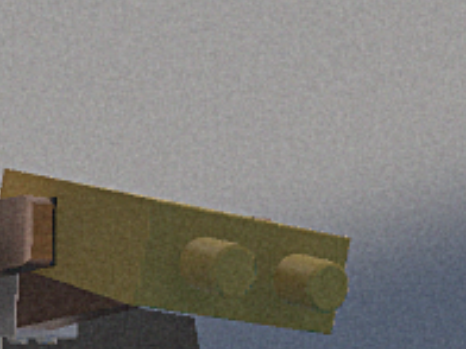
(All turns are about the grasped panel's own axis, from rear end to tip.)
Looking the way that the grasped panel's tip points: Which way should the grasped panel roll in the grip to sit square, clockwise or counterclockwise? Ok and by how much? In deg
clockwise, 4.9°
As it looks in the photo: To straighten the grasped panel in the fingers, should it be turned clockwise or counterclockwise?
counterclockwise
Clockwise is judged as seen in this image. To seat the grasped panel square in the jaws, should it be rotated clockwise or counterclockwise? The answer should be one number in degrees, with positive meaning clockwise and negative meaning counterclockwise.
-4.9
